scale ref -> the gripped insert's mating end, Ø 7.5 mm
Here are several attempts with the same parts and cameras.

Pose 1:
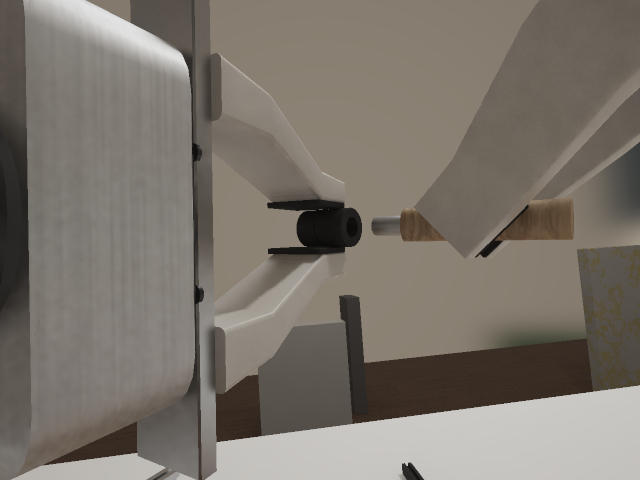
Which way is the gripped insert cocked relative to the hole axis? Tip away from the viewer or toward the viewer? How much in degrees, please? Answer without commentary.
0 degrees
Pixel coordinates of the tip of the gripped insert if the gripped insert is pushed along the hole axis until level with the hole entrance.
(352, 227)

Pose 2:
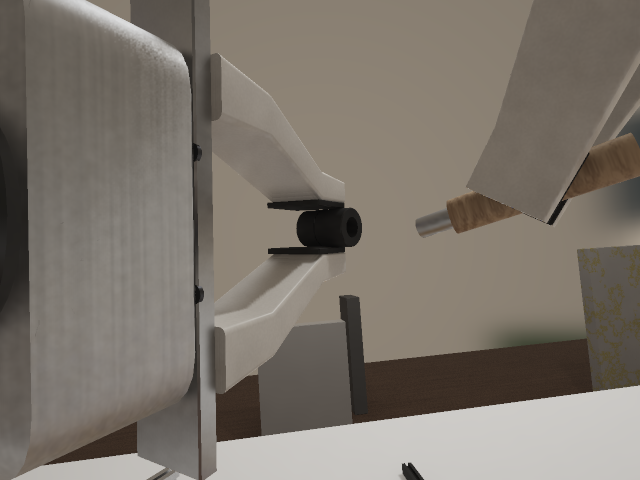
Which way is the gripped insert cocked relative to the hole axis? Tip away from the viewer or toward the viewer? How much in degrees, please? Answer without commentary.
Toward, 4 degrees
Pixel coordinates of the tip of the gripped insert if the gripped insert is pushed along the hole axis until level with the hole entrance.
(352, 230)

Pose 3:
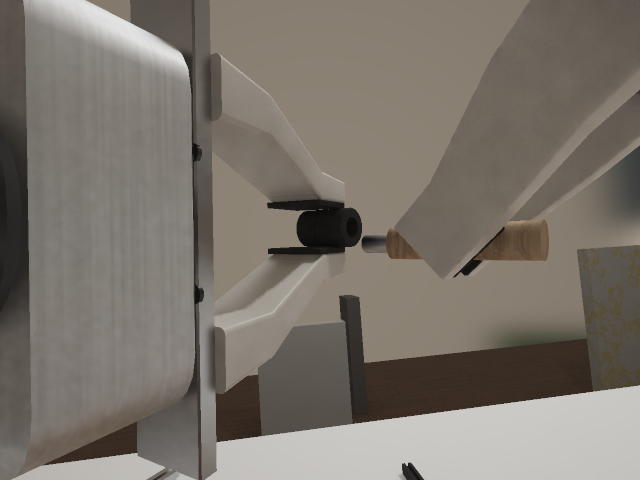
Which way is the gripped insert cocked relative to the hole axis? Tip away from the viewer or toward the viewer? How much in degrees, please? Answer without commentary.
Away, 6 degrees
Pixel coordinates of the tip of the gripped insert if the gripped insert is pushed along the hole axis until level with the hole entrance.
(356, 243)
